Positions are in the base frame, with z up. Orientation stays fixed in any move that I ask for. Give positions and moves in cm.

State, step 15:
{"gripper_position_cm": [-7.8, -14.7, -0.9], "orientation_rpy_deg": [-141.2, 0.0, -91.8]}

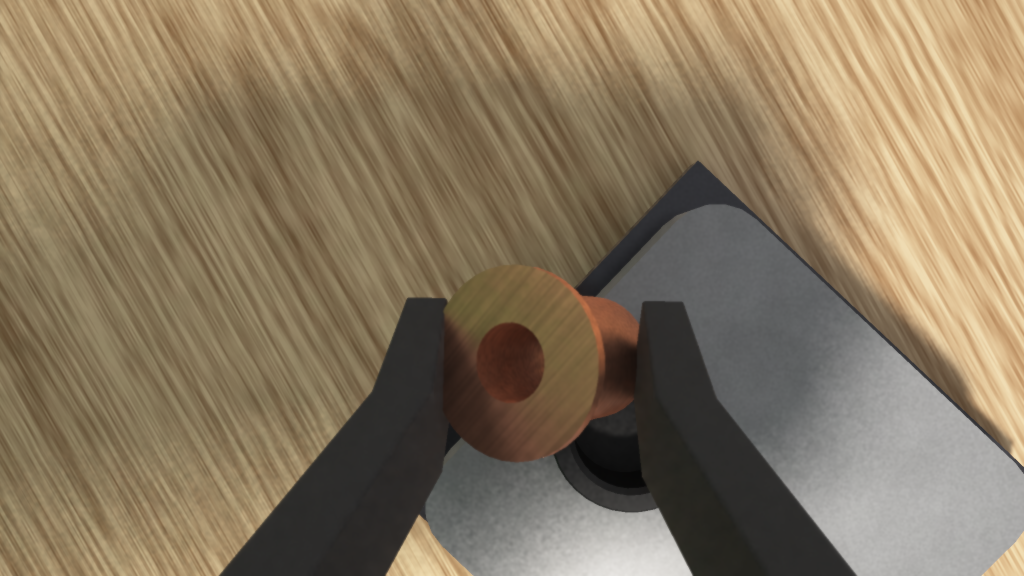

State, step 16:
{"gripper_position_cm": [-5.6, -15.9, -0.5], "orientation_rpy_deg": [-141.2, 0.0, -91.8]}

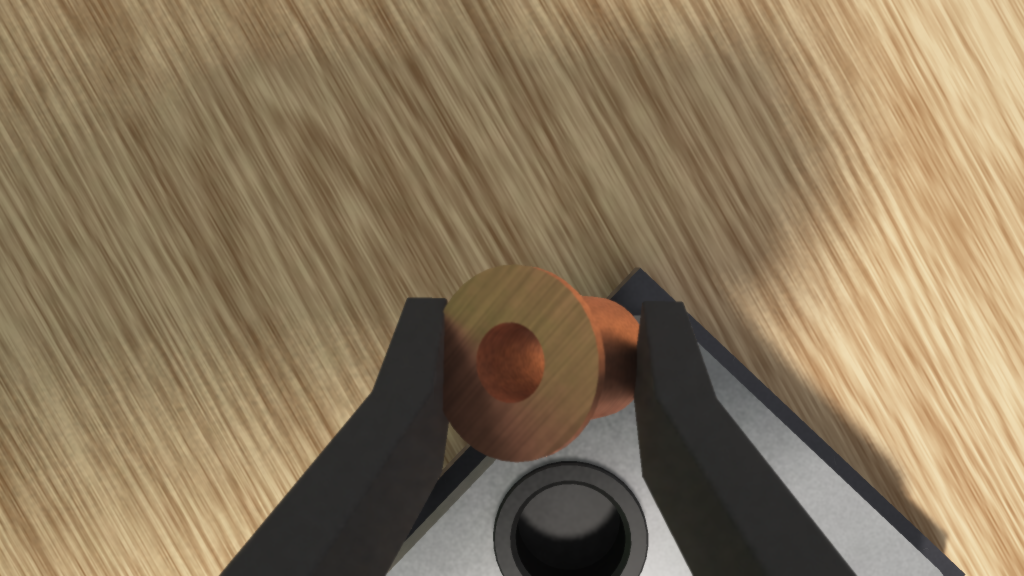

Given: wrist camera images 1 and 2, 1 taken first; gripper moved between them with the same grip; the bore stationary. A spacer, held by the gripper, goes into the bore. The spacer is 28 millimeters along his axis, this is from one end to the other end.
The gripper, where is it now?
[-5.6, -15.9, -0.5]
